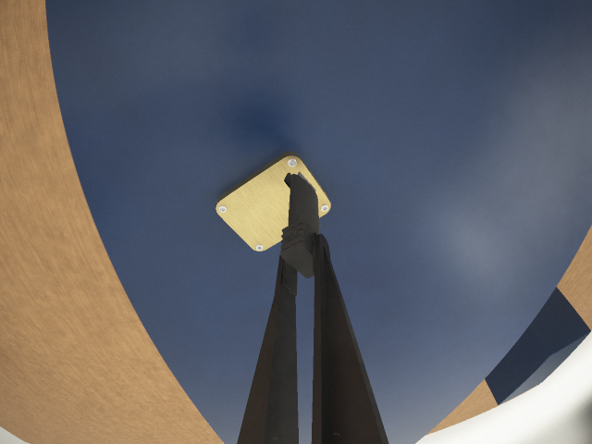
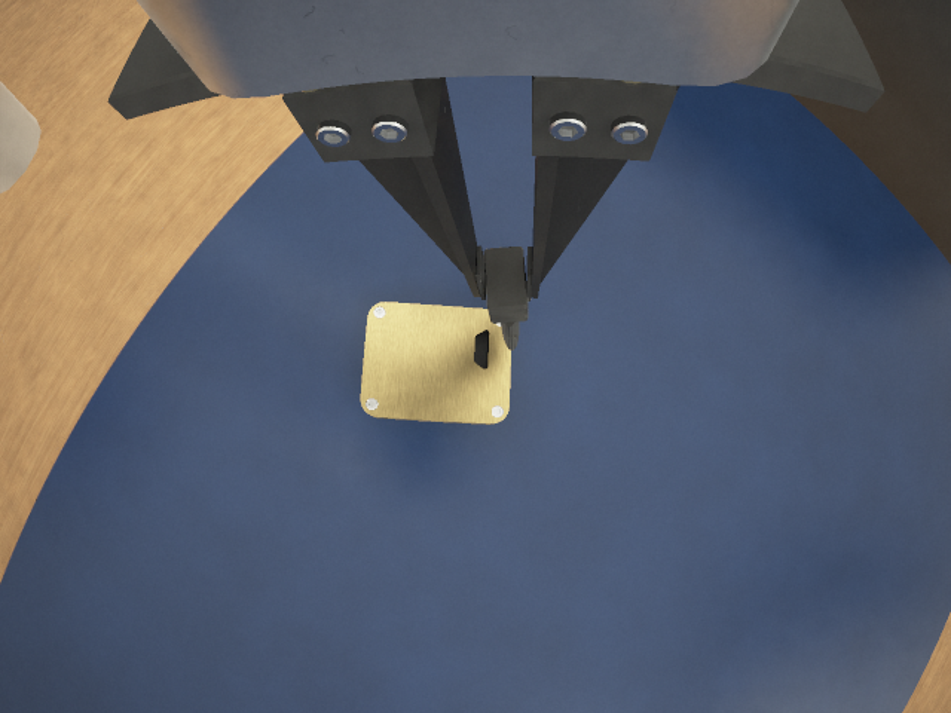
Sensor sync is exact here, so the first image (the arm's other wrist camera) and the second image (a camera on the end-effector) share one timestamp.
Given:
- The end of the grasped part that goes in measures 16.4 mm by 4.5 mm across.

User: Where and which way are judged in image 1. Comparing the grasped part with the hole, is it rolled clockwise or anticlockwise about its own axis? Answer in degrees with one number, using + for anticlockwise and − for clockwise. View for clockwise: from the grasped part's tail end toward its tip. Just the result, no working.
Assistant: +6

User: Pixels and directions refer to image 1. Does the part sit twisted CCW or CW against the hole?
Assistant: It sits twisted 6° CCW.

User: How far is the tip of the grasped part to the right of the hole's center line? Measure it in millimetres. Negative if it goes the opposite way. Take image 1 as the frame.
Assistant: +7.5

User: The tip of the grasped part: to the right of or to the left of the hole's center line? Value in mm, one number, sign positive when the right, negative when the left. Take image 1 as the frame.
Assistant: +7.5

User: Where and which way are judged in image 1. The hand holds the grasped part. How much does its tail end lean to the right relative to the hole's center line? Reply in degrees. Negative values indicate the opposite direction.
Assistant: -11

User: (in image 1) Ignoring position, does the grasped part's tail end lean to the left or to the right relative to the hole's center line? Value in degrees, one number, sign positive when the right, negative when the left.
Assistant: -11

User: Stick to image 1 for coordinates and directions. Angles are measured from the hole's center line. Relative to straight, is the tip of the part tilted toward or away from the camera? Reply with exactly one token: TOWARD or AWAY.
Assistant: TOWARD

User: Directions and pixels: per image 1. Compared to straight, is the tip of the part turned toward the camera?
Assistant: Yes

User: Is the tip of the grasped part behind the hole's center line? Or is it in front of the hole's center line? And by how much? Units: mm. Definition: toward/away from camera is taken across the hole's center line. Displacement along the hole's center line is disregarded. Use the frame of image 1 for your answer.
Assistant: in front, 9.5 mm

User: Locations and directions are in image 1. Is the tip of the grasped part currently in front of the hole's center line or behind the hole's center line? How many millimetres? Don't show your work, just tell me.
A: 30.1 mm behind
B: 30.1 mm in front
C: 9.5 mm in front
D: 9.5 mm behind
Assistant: C
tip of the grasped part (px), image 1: [304, 182]
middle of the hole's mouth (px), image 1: [292, 184]
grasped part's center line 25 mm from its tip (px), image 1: [304, 209]
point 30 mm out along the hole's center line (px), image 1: [299, 209]
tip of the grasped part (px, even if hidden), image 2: [510, 326]
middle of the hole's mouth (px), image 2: [481, 349]
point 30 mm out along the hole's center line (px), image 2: [490, 334]
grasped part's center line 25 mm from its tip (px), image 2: [508, 310]
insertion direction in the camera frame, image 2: [-0.13, 0.19, 0.97]
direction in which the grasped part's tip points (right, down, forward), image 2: [0.07, 0.19, 0.98]
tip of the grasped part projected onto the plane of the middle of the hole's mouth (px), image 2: [503, 336]
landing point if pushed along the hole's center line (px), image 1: [300, 169]
